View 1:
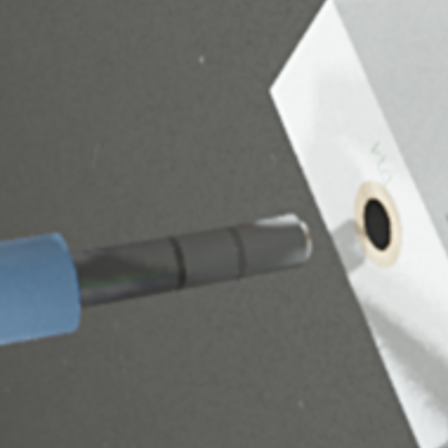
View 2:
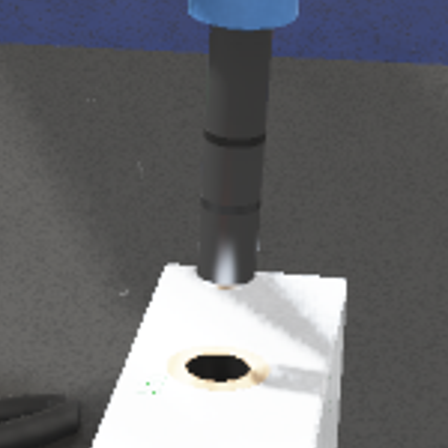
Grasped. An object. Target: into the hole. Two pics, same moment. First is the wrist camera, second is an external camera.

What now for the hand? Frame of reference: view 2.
It's lined up and straight, so slide it straight in.
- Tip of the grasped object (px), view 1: (302, 239)
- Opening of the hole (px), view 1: (377, 224)
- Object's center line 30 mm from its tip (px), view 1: (63, 282)
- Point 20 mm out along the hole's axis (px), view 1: (233, 254)
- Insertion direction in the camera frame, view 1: [0.84, -0.09, 0.54]
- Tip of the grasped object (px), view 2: (225, 280)
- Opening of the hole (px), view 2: (217, 367)
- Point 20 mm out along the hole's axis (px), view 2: (224, 196)
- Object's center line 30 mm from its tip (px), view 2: (242, 11)
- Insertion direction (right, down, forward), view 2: [0.00, 0.93, 0.37]
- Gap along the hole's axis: 0.010 m
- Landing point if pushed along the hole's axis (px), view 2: (222, 369)
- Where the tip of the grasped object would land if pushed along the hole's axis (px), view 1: (375, 224)
